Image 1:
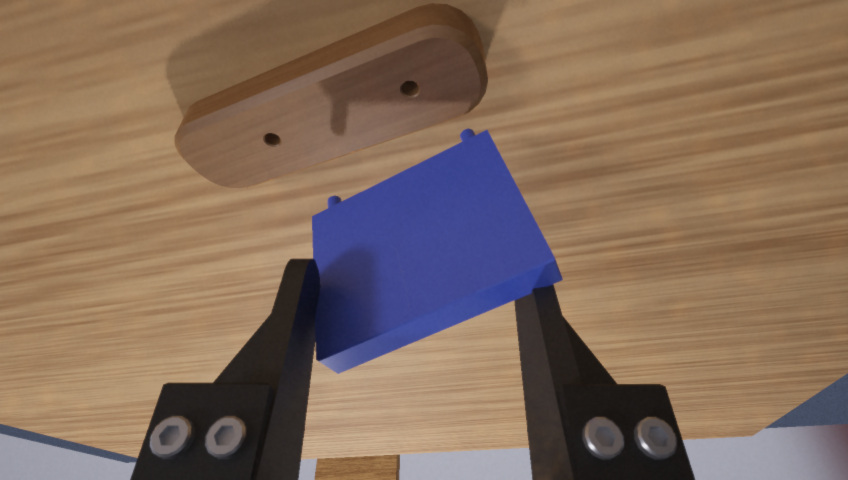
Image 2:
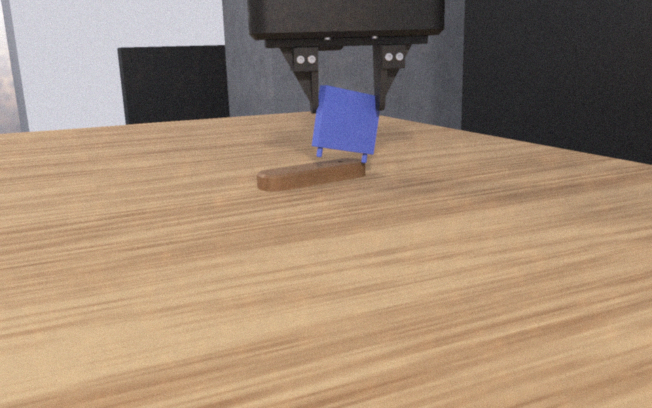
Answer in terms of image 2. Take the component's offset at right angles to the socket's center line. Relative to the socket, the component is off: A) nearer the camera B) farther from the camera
A

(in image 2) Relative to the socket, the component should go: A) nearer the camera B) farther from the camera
B

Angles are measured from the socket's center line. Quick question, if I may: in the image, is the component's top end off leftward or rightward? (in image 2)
It is off 10° rightward.

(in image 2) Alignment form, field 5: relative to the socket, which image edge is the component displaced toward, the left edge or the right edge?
Right edge

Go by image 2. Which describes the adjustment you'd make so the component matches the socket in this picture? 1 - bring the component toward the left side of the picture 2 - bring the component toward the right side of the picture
1

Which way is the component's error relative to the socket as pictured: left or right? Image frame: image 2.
Right

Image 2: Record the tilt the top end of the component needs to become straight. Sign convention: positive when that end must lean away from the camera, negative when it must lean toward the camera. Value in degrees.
-9°

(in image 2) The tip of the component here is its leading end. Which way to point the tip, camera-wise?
Away from the camera.
